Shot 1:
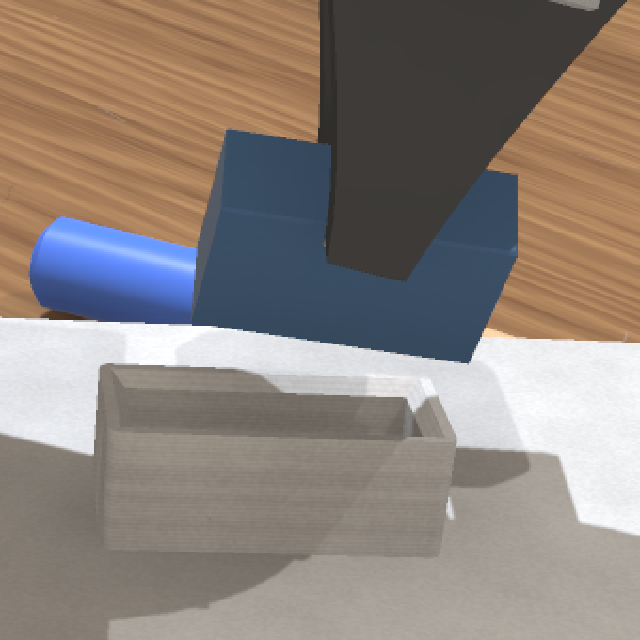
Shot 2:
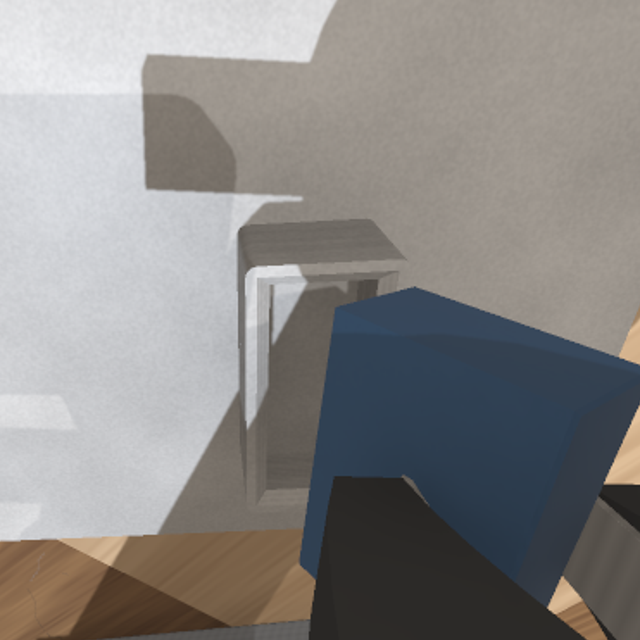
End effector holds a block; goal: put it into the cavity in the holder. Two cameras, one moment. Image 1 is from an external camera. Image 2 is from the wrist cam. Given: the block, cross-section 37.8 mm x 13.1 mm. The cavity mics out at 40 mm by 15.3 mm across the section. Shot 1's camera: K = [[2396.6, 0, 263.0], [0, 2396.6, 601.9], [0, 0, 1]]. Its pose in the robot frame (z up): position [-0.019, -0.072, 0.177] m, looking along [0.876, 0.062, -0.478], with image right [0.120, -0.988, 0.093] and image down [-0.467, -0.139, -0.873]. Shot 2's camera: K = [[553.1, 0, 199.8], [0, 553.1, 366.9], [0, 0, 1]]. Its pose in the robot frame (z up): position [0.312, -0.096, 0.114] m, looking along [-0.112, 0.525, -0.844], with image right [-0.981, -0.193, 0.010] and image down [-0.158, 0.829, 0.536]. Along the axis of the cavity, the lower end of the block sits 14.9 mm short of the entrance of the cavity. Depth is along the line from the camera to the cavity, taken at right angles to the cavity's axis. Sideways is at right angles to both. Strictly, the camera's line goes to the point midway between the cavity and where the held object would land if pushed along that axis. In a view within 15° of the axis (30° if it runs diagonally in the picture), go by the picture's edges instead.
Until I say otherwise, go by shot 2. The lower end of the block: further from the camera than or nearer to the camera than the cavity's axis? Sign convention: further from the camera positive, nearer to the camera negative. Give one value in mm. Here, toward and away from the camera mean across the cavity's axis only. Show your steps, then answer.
Shot 2: leading end at (349, 434), cavity at (317, 404)
Shot 1: leading end at (332, 305), cavity at (275, 402)
Let g be the gap along the axis, d the offset away from shot 2's camera, and s the offset to the right in shot 2
s ≈ 2.9 mm
In shot 2 it looks 4.8 mm out along the axis: 0.62 g + 0.79 d - 0.02 s = 4.8
In shot 1 it looks 13.7 mm out along the axis: 0.91 g - 0.19 d - 0.35 s = 13.7
Solving: g = 15.0 mm, d = -5.6 mm
=> -5.6
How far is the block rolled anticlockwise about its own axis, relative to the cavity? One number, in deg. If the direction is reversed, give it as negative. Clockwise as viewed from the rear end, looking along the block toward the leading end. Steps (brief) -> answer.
Across its leading end, its midline runs from (331, 541) to (373, 298)
Matched to the cavity, that would run from (340, 535) to (362, 302)
So it's rolled about 6° clockwise
=> -6
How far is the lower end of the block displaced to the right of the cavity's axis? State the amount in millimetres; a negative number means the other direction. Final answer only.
2.9
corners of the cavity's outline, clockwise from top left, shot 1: (126, 374), (408, 384), (427, 430), (134, 420)
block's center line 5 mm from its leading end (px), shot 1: (339, 283)
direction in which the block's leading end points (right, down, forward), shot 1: [-0.18, 0.47, 0.87]
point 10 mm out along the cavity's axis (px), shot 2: (331, 446)
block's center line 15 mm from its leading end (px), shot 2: (453, 501)
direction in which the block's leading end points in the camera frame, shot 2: [-0.55, -0.40, 0.74]
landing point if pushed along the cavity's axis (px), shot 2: (326, 371)
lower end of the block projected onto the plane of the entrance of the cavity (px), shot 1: (320, 406)
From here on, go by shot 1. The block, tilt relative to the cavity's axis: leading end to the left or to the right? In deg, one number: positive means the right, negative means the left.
-7
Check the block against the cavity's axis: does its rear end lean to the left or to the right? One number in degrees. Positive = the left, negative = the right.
-7
